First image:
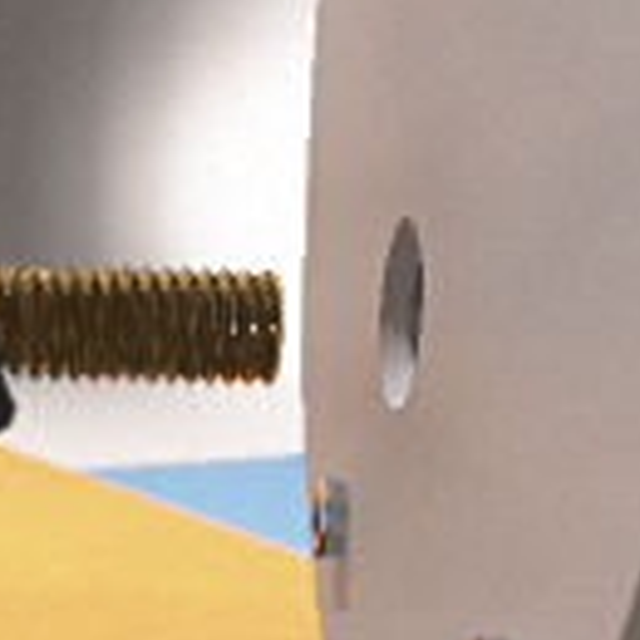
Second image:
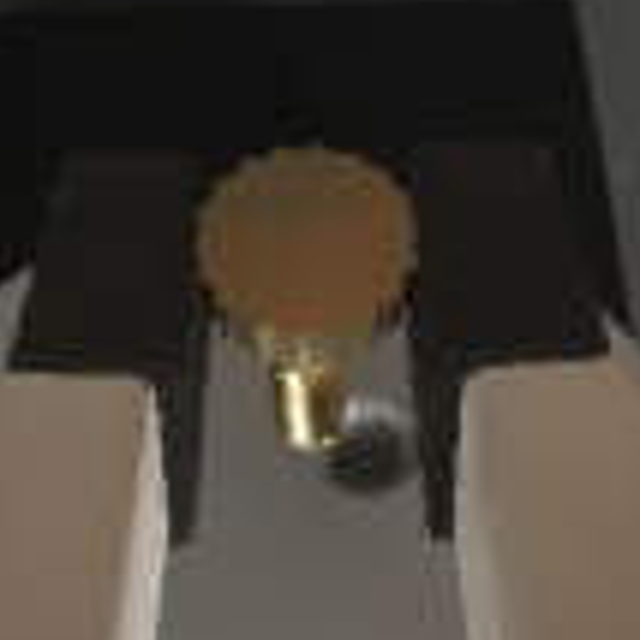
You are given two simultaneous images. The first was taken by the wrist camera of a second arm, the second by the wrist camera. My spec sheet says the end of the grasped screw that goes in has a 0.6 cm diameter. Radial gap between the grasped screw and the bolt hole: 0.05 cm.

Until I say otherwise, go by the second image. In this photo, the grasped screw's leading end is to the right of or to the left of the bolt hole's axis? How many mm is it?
Left, 5 mm

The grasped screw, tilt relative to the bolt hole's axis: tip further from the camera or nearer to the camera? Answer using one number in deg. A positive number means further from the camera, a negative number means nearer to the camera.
0
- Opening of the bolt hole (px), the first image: [400, 313]
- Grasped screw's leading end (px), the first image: [275, 327]
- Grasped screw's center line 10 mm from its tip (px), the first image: [73, 324]
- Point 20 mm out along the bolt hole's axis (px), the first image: [9, 306]
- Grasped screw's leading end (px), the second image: [309, 416]
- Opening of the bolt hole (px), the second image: [367, 447]
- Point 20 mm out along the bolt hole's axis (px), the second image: [376, 351]
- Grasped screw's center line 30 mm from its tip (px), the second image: [306, 238]
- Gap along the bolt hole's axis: 7 mm
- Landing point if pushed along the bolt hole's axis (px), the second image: [309, 447]
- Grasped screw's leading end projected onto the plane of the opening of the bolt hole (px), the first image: [421, 330]
